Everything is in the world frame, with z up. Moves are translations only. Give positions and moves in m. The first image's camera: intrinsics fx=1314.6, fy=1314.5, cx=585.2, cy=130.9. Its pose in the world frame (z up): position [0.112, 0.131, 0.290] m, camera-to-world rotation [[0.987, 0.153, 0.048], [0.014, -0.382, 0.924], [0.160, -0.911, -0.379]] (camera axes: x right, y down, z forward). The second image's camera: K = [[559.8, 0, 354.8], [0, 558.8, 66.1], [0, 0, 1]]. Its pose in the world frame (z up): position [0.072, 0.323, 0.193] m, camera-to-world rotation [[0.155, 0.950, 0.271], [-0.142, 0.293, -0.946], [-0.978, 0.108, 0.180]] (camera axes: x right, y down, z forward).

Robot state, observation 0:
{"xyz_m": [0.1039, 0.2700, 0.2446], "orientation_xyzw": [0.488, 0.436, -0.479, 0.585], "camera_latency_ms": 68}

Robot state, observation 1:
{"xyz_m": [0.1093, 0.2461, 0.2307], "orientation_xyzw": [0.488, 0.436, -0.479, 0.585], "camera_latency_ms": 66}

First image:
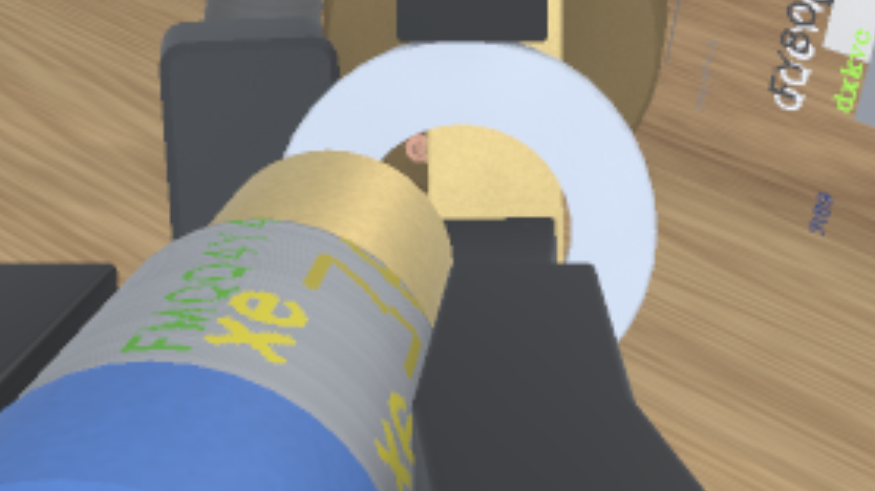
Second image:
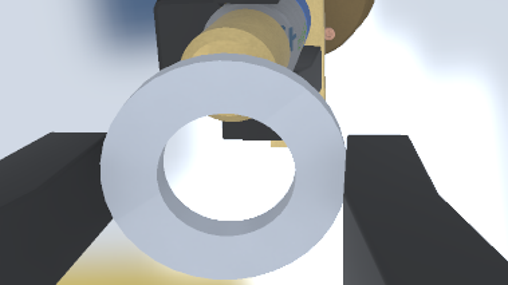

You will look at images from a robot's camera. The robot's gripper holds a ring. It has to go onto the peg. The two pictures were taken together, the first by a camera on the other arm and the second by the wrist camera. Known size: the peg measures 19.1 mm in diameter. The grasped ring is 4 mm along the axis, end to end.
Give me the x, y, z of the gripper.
[0.1093, 0.2461, 0.2307]
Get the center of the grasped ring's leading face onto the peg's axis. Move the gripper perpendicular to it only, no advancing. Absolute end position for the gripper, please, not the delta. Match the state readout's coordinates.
[0.1004, 0.2466, 0.2337]
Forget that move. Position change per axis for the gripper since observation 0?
[0.0054, -0.0239, -0.0139]
